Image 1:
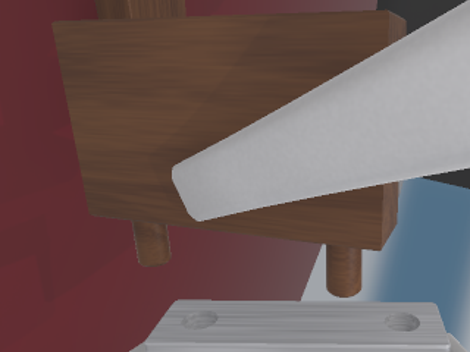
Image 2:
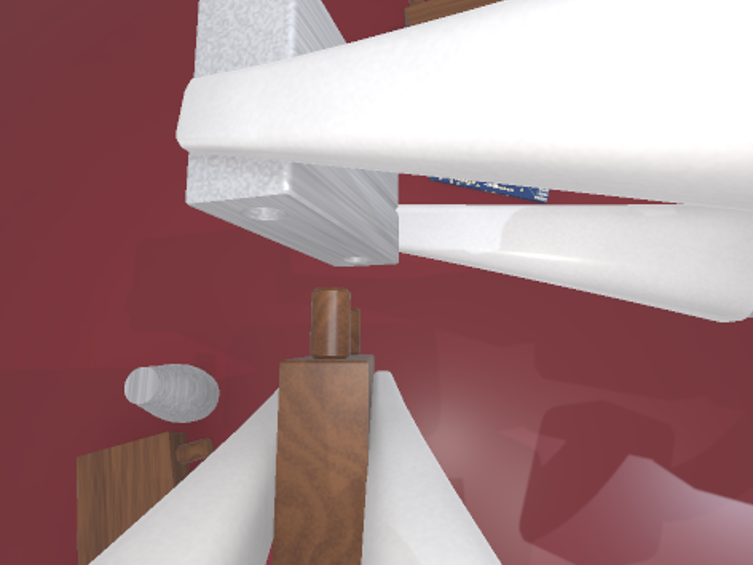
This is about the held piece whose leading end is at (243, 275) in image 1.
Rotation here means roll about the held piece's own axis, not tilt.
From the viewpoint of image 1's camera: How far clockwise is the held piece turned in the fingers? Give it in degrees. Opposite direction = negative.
1
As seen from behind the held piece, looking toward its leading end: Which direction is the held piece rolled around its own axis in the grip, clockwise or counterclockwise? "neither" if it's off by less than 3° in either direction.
neither
